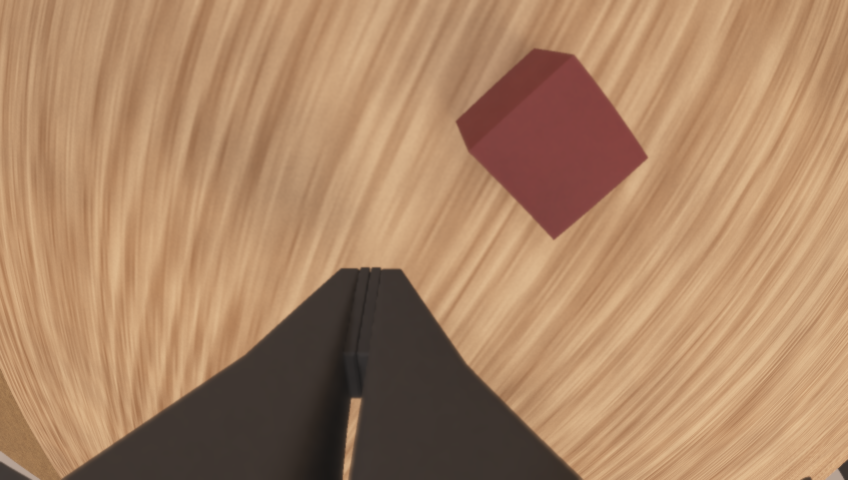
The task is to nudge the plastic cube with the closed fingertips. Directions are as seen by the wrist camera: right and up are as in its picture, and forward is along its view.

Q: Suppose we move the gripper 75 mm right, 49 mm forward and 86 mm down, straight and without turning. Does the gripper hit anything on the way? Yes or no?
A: No
